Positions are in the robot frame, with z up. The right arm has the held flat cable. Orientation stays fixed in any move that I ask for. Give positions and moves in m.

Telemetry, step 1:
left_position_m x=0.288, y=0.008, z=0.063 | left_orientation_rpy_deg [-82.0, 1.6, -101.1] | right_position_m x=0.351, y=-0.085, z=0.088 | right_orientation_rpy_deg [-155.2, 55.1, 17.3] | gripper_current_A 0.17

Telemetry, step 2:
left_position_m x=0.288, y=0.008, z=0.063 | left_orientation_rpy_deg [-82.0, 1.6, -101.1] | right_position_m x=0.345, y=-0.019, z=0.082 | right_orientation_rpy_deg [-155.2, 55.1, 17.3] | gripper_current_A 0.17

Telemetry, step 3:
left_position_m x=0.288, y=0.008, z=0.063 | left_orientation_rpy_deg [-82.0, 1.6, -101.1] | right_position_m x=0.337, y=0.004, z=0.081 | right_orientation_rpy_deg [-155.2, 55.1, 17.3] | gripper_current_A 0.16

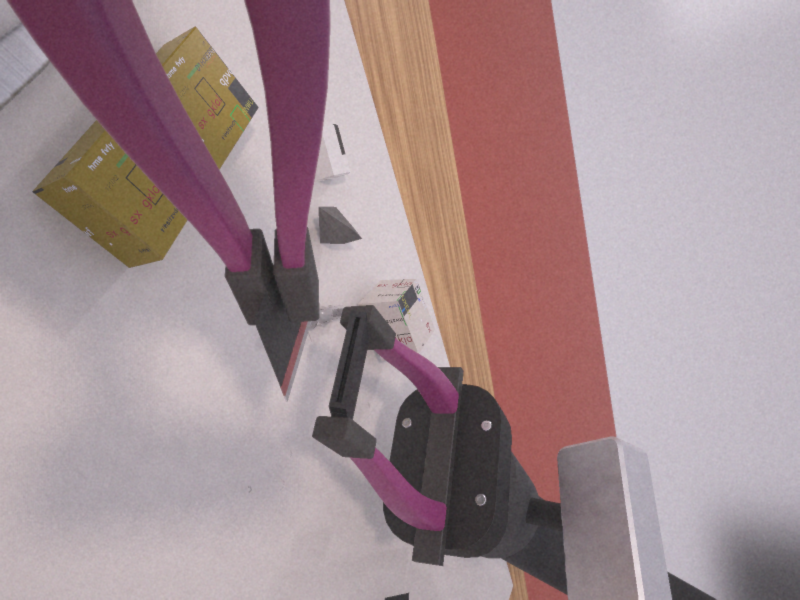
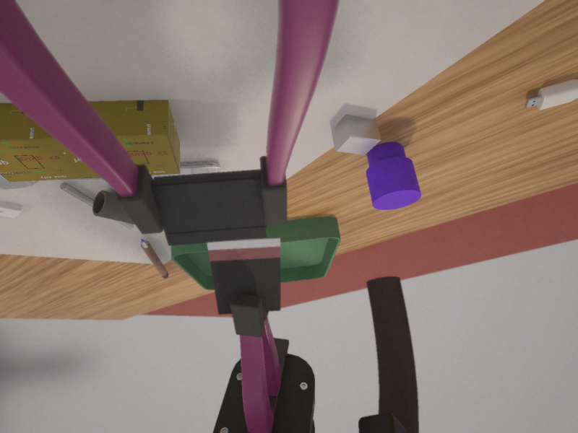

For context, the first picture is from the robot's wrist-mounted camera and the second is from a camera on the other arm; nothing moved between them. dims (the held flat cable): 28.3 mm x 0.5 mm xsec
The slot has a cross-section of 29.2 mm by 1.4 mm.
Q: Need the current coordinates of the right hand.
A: x=0.337, y=0.004, z=0.081
